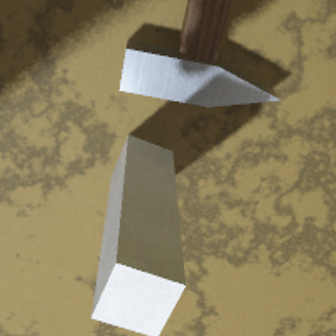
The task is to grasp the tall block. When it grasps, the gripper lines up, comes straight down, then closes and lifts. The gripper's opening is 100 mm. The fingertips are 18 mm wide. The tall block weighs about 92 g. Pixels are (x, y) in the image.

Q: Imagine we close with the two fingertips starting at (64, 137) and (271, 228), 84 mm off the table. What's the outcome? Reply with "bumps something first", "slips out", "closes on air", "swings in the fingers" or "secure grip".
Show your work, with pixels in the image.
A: Way in: clear.
Between the pads: nothing. They close 8 mm to the side of it.
Answer: closes on air
